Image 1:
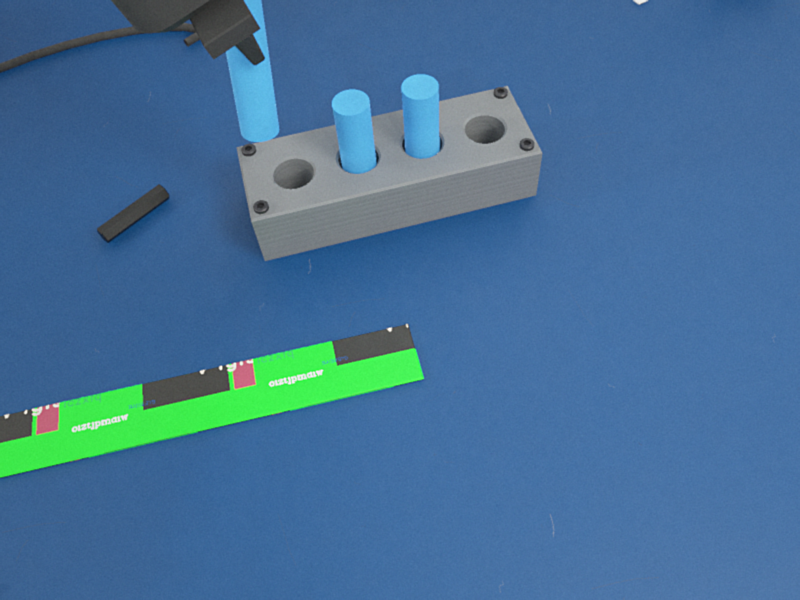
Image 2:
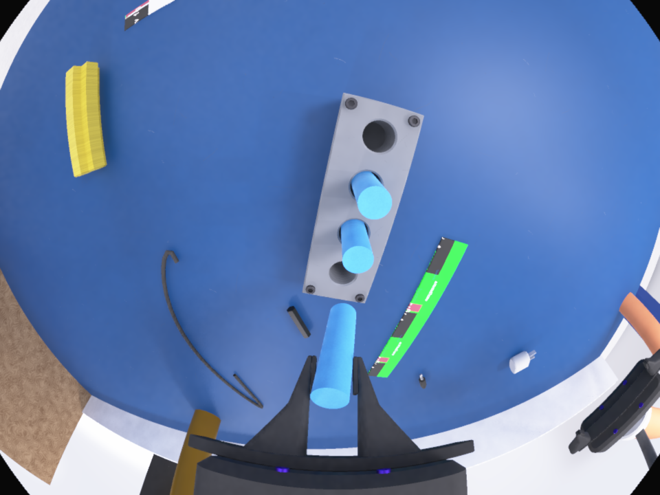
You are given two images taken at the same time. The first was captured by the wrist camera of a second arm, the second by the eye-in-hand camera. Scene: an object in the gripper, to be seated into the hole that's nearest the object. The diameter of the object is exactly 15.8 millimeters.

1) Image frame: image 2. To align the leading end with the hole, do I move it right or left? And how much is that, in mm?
right, 0.7 mm
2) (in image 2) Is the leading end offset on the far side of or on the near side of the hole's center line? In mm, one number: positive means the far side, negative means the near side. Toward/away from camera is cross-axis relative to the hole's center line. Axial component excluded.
9.3
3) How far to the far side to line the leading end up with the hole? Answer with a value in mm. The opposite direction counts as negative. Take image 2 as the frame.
-9.3
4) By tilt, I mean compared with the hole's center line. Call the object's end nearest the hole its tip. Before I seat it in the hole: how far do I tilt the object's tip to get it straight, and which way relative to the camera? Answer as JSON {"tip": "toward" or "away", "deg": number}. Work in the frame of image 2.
{"tip": "toward", "deg": 7}
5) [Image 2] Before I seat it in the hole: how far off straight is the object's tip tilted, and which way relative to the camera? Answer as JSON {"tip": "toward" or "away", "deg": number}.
{"tip": "away", "deg": 7}
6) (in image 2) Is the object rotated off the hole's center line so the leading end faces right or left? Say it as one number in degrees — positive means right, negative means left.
6
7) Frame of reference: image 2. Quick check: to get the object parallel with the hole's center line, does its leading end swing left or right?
left
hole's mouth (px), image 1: (293, 172)
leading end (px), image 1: (260, 130)
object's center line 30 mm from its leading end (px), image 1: (249, 65)
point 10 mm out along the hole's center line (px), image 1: (289, 156)
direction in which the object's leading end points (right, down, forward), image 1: [0.00, 0.67, 0.74]
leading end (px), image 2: (343, 314)
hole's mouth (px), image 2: (342, 273)
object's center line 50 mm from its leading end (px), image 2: (332, 379)
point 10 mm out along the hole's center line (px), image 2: (343, 282)
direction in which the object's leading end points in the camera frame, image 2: [0.13, -0.34, 0.93]
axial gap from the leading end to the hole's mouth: 29.8 mm
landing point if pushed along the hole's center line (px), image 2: (342, 285)
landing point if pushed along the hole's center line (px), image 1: (274, 179)
